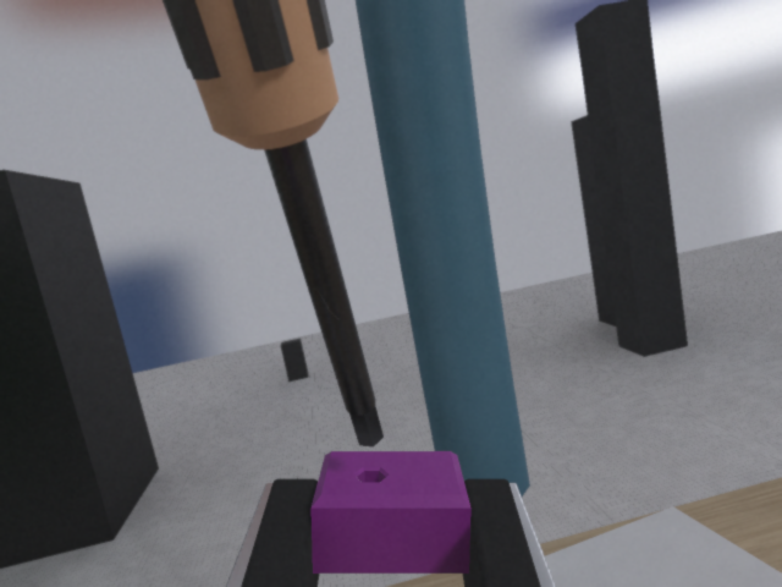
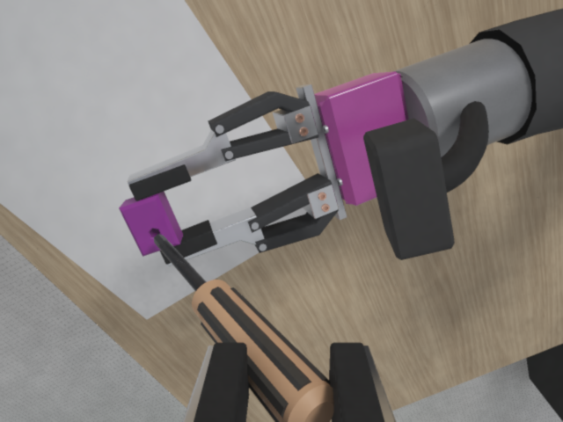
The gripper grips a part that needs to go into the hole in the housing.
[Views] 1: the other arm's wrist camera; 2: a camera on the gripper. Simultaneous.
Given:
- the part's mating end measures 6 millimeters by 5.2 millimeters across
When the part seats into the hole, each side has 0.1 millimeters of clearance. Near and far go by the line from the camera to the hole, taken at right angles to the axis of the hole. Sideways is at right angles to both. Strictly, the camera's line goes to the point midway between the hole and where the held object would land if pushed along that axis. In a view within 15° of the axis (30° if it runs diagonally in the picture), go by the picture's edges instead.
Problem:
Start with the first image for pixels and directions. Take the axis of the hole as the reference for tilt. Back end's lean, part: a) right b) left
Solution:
b
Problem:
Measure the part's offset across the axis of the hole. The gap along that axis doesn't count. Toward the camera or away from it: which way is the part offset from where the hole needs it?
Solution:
Toward
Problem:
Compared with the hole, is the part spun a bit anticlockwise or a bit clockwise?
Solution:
clockwise
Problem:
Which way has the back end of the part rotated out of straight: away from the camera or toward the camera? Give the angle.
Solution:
Toward the camera, 26°
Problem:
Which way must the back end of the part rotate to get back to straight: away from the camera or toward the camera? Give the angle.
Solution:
Away from the camera, 26°
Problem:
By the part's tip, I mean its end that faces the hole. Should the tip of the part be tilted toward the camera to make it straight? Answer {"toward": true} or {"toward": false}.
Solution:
{"toward": true}
